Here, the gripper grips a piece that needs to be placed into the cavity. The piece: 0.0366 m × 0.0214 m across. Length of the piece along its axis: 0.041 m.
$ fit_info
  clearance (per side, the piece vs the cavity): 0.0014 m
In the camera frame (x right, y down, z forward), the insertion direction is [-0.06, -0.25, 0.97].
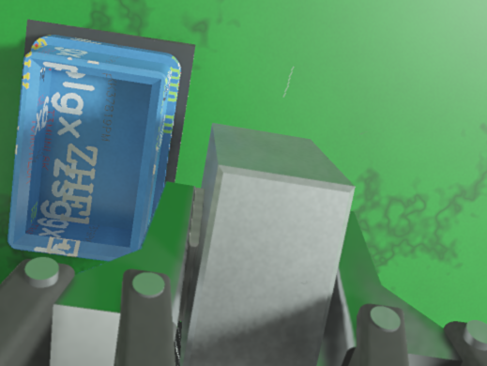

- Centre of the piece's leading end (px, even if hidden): x=246, y=211
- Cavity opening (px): x=85, y=163
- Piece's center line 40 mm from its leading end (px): x=265, y=287
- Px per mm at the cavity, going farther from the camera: 4.2
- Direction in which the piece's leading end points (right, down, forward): [-0.09, -0.18, 0.98]
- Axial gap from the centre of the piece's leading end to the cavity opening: 8.1 mm
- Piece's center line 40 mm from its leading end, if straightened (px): x=258, y=304
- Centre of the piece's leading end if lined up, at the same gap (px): x=78, y=174
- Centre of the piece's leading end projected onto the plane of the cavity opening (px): x=244, y=198

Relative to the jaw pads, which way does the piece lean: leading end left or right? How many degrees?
Left, 1 deg

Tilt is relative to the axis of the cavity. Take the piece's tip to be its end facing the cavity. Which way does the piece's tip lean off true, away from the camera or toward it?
Away

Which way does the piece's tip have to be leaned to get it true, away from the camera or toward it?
Toward

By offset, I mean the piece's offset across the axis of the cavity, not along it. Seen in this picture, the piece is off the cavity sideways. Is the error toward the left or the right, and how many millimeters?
Toward the right, 36.8 mm

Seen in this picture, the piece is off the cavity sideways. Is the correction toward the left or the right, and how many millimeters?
Toward the left, 36.8 mm

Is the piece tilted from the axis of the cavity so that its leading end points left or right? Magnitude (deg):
Left, 1 deg

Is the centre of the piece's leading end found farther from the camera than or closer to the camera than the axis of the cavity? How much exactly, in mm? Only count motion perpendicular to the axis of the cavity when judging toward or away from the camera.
Farther, 0.3 mm

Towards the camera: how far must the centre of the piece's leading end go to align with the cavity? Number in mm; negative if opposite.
+0.3
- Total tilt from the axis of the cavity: 4 deg
